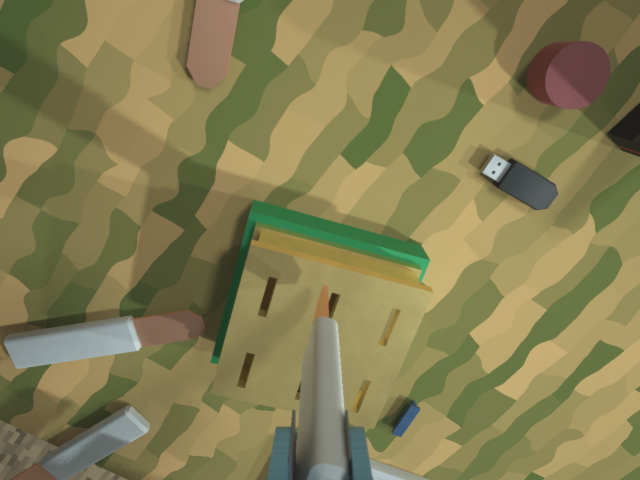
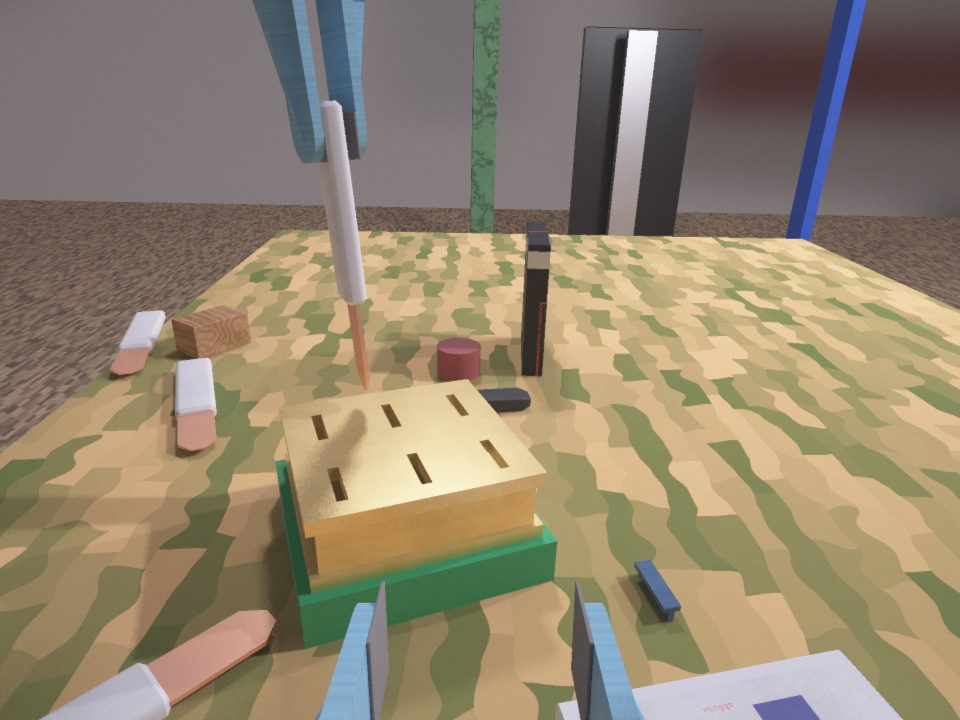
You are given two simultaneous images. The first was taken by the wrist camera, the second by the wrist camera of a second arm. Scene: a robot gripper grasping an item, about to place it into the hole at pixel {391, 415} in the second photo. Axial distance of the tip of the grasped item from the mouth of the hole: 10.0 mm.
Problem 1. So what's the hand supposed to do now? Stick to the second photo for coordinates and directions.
Tilt the item's back end 4° right and 4° to the near side, pivoting on its tip. Shift the item 11.4 mm right and 9.8 mm to the near side. Then push it straight in.
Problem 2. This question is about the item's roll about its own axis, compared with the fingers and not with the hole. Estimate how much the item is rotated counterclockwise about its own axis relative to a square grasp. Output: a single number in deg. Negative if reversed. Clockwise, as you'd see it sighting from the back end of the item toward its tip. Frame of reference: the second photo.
-15
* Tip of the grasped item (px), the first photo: (319, 298)
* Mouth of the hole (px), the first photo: (329, 312)
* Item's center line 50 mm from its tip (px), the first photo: (319, 350)
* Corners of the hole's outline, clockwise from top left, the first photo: (331, 292), (340, 294), (327, 332), (318, 330)
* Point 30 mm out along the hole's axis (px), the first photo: (332, 346)
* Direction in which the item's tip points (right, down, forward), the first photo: [0.00, -0.28, 0.96]
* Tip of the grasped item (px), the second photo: (365, 388)
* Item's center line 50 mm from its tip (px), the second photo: (350, 284)
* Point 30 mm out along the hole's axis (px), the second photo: (388, 356)
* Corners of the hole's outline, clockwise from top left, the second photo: (380, 405), (389, 403), (402, 426), (392, 427)
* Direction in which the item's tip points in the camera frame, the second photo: [0.07, 0.94, 0.34]
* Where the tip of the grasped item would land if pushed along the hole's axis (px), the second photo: (366, 407)
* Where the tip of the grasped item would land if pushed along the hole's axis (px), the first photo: (319, 288)
